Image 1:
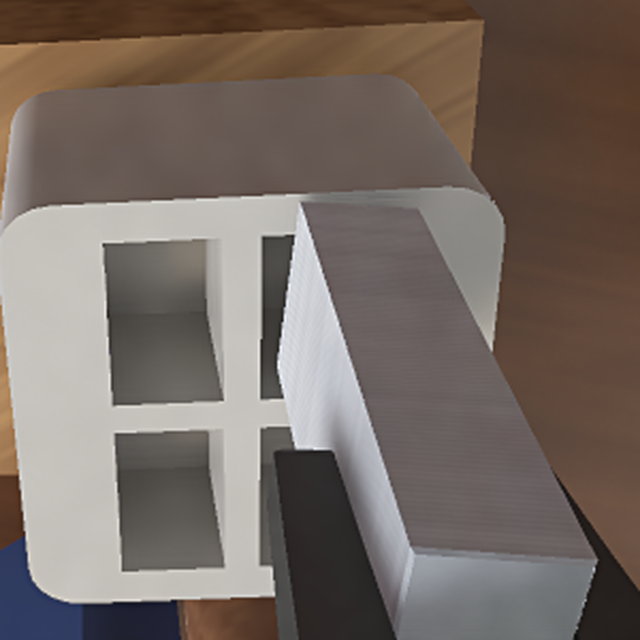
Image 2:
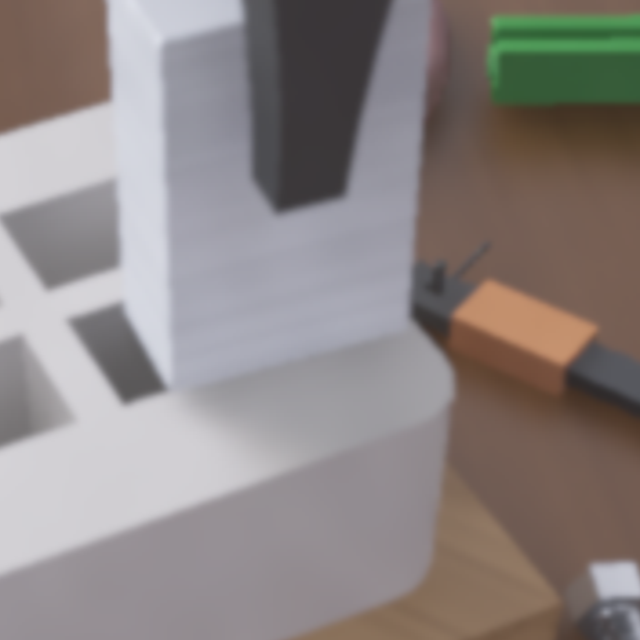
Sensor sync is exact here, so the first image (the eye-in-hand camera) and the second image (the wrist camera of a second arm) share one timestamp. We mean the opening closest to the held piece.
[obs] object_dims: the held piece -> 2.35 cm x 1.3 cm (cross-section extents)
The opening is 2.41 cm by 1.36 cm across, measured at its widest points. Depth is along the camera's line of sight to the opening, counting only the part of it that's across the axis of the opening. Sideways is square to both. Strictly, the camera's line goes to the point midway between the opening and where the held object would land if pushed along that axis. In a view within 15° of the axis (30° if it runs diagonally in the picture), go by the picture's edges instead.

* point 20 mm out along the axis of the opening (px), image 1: [376, 484]
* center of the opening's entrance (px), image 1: [319, 318]
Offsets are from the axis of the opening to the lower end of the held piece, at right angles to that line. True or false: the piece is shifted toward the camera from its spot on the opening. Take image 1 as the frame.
True
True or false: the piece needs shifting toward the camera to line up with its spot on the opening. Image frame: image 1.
False
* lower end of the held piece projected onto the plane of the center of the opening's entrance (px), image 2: [263, 325]
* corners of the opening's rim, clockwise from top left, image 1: [261, 236], [382, 230], [372, 395], [260, 399]
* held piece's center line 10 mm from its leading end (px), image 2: [264, 237]
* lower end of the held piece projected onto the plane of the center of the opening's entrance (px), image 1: [343, 285]
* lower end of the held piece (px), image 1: [344, 288]
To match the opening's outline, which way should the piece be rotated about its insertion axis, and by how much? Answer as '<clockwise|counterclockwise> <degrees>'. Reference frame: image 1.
counterclockwise 5
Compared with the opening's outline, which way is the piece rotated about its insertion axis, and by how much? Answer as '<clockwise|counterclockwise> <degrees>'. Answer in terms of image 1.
clockwise 5
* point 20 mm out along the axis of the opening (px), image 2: [208, 154]
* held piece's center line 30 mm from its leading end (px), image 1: [439, 565]
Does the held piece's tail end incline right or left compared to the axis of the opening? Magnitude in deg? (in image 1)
left, 2°
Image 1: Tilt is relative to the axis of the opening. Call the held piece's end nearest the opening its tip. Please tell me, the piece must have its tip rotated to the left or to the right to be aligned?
To the left.
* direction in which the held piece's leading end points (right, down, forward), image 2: [0.09, 0.73, 0.68]
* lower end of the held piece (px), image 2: [263, 321]
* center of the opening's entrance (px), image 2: [207, 323]
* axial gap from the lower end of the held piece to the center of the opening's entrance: 0.5 mm
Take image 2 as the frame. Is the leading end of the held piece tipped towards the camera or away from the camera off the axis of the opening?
towards
